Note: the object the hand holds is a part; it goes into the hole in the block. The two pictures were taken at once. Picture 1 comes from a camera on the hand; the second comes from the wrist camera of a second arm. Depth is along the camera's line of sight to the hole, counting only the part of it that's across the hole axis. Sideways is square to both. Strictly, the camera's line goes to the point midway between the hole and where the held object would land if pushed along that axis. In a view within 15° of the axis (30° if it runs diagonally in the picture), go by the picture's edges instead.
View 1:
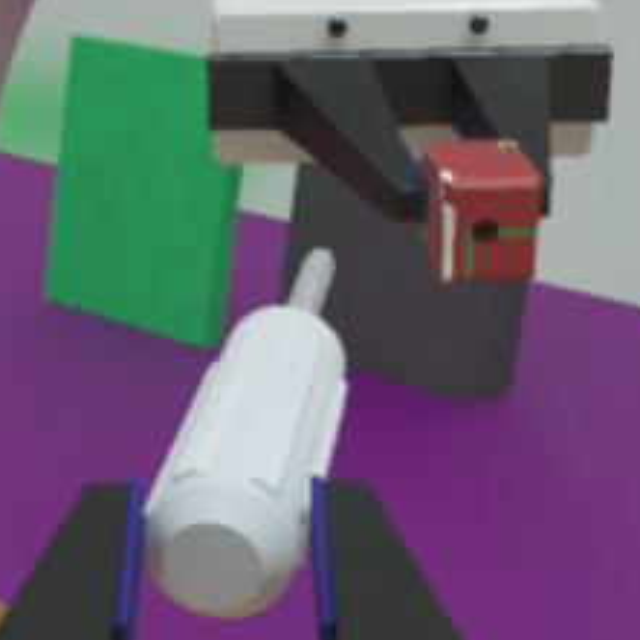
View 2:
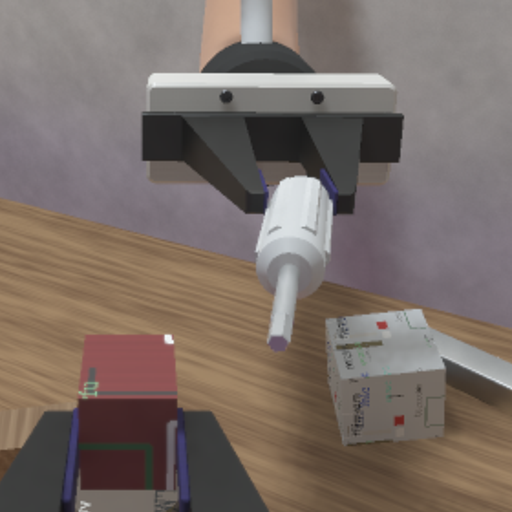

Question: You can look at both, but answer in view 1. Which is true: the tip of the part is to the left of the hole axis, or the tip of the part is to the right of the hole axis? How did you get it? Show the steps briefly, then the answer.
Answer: Tip at [320, 261], hole at [485, 232]
Gap along the axis ≈ 12.5 mm
Pushed straight in, it lands at [314, 235]
Its miss has a component of 160.1 px to the left
Scale that way ≈ 5.78 px/mm
Offset = 160.1 / 5.78 = 27.7 mm
Answer: Left

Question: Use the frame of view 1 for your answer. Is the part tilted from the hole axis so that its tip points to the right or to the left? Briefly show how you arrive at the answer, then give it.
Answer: Tip at [320, 261]
50 mm back along its center line: [274, 392]
If it were straight, that would be at [351, 392]
The difference has a component of 71.5 px to the left
At about 7.41 px/mm, that's 71.5 / 7.41 = 9.6 mm
Its rear end leans asin(9.6 / 50) = 11° that way, so its tip points to the right
Answer: Right

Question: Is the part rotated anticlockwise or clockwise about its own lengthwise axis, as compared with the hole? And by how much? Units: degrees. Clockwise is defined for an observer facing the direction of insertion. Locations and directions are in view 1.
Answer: 18° anticlockwise
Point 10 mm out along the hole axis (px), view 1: [496, 252]
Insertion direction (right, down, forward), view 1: [-0.02, -0.34, 0.94]
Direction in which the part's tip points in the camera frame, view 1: [0.19, -0.34, 0.92]
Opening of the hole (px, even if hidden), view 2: [134, 374]
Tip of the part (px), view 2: [278, 343]
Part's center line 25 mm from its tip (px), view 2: [286, 294]
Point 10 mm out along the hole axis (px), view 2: [135, 350]
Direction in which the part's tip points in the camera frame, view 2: [-0.21, 0.38, -0.90]
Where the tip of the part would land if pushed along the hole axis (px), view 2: [286, 373]
